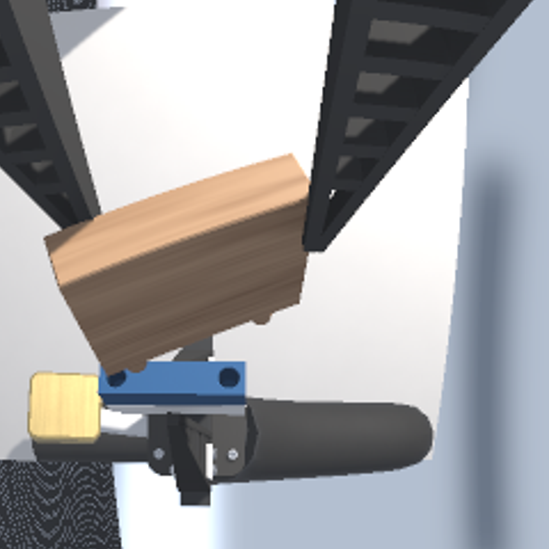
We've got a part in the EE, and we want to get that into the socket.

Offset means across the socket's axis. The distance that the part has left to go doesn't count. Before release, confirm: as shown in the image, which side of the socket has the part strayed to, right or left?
Right
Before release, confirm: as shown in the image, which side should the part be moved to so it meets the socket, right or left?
Left
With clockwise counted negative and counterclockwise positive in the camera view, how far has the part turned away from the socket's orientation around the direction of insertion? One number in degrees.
+23°
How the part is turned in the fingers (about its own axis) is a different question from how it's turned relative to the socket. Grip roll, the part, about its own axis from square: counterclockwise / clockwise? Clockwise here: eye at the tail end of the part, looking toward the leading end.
counterclockwise
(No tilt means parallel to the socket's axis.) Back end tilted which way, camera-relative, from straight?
Away from the camera.
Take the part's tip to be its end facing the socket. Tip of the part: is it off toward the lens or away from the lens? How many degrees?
Toward the lens, 2°
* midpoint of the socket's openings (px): x=171, y=377
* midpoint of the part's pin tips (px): x=199, y=339
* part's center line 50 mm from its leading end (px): x=183, y=232
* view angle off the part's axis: 25 degrees
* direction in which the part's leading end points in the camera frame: [-0.03, 0.29, 0.96]
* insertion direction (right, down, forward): [-0.04, 0.26, 0.97]
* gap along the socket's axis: 2.8 cm
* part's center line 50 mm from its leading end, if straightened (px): x=183, y=240
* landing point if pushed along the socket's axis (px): x=204, y=373
